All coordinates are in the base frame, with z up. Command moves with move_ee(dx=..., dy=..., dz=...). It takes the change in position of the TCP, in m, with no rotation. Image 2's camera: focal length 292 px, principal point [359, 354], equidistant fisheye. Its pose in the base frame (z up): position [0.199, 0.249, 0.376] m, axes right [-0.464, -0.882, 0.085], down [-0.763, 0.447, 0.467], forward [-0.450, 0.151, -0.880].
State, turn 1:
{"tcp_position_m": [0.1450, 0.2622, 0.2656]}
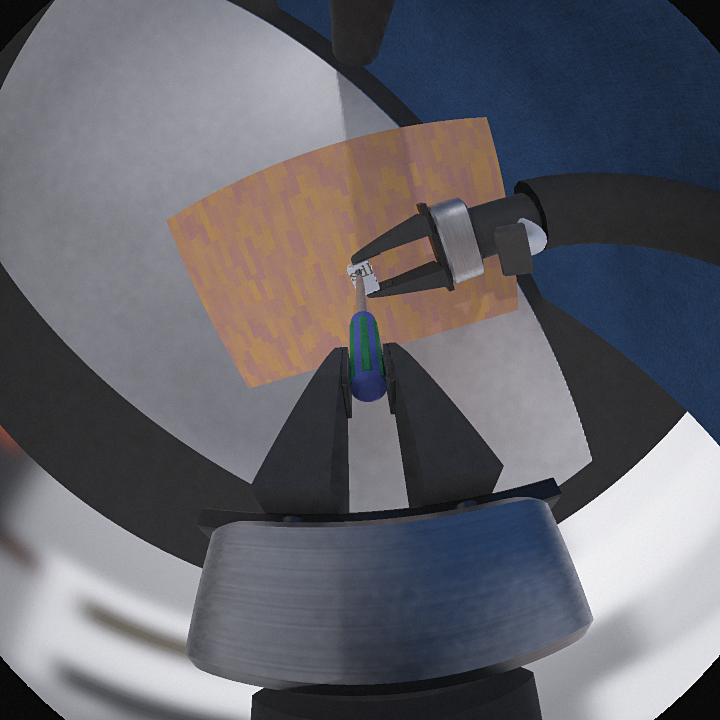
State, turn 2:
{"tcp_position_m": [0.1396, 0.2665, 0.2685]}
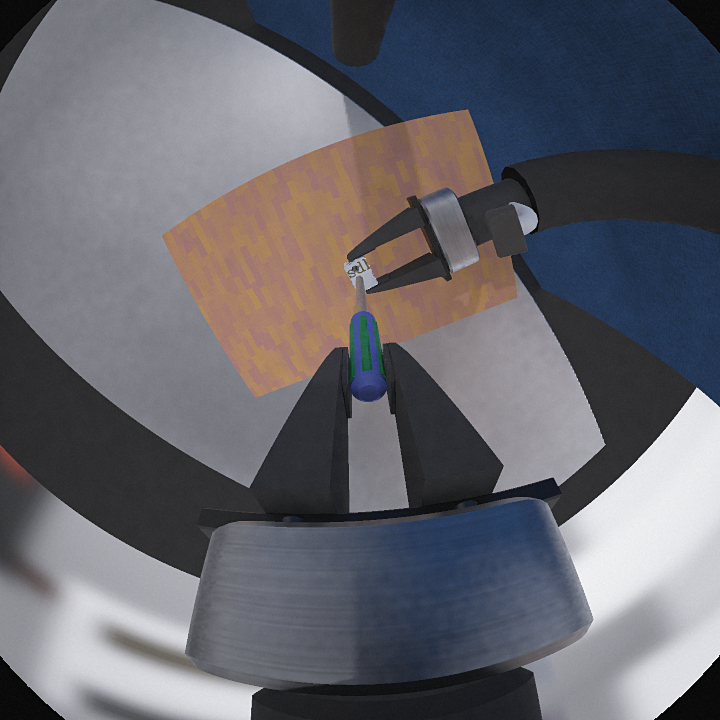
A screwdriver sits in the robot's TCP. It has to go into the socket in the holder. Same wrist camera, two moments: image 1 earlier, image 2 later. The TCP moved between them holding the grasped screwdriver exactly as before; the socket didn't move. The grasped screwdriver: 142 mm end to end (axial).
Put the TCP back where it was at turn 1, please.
move_ee(dx=0.0054, dy=-0.0043, dz=-0.0029)
